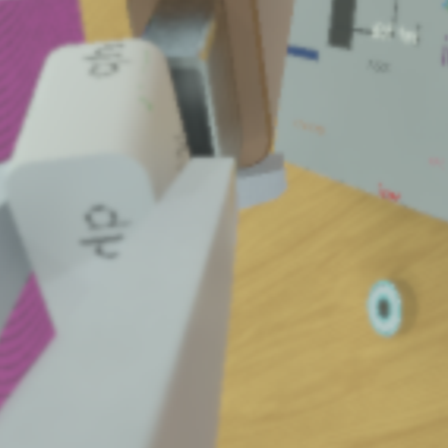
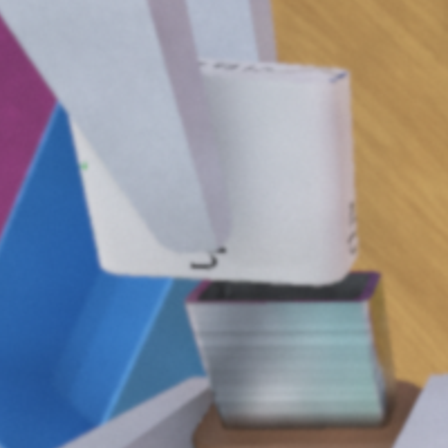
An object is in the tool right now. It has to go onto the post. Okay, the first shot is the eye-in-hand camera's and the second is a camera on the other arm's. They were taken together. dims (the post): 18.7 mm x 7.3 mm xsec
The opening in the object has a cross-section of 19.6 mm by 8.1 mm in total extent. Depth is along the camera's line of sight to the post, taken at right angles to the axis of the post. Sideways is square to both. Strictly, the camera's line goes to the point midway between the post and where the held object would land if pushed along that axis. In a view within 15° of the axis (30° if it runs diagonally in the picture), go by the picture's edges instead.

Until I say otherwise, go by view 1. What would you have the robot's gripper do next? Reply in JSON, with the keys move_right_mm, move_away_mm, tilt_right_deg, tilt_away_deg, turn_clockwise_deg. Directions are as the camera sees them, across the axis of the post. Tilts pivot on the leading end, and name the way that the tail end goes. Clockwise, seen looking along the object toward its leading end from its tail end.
{"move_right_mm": 4.4, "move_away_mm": 1.0, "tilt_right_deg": -6, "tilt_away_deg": -3, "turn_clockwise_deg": 2}
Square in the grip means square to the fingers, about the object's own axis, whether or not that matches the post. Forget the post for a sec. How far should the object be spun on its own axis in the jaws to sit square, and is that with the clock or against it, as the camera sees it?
3 degrees with the clock
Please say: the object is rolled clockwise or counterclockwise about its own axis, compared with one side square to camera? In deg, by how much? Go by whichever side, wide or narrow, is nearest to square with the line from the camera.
counterclockwise, 21°
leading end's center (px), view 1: [128, 144]
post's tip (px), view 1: [180, 144]
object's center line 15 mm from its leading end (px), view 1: [108, 249]
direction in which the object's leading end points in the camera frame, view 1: [-0.14, -0.57, 0.81]
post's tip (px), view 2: [286, 286]
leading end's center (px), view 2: [236, 261]
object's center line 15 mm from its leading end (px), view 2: [216, 97]
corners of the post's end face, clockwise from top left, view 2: [209, 272], [383, 271], [369, 301], [180, 303]
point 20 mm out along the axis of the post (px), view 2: [242, 84]
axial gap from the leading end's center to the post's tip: 4.5 mm
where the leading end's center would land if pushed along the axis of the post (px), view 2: [247, 303]
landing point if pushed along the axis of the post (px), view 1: [137, 121]
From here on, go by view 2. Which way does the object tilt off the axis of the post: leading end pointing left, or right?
left
